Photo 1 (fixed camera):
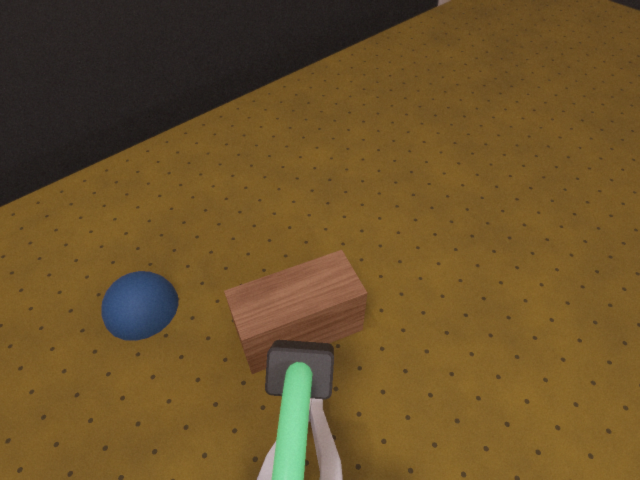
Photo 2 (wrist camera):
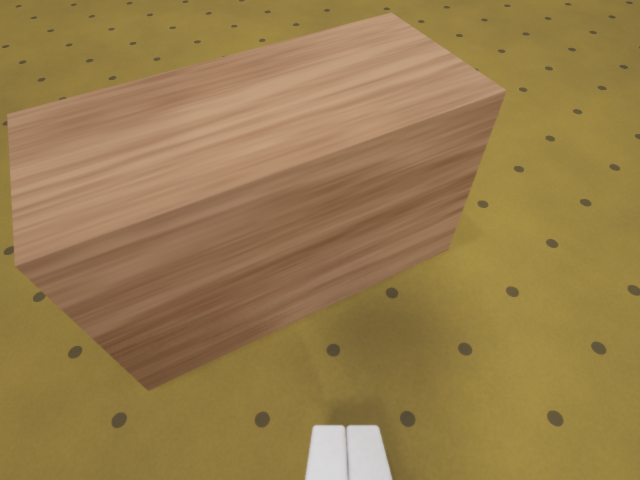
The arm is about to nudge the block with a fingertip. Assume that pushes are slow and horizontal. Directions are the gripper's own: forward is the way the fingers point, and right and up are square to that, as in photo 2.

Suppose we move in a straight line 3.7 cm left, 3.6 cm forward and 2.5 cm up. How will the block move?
It slides, and turns clockwise by about 20° (seen from above).

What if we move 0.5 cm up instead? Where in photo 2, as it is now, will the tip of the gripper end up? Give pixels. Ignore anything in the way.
(345, 425)

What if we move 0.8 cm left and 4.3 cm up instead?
(302, 248)

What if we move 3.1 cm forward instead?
(341, 362)

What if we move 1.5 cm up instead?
(345, 385)
